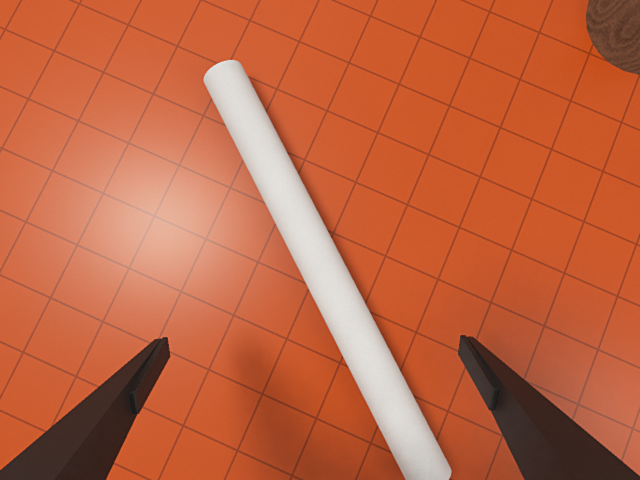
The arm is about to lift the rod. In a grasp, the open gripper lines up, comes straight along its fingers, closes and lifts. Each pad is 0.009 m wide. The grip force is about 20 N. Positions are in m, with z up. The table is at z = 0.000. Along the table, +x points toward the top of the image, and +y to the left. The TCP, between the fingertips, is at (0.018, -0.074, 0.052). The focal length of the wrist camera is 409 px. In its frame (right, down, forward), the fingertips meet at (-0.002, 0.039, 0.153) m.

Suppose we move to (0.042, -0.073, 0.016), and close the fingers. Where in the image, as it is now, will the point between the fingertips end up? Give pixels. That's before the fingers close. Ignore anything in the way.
(313, 280)

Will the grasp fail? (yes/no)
yes

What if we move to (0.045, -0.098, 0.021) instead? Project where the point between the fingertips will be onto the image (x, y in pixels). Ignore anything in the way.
(366, 272)

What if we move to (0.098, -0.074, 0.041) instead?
(315, 147)

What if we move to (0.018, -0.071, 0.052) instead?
(305, 345)

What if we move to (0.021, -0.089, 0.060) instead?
(358, 340)

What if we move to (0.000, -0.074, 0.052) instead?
(314, 394)

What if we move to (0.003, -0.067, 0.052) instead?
(295, 386)
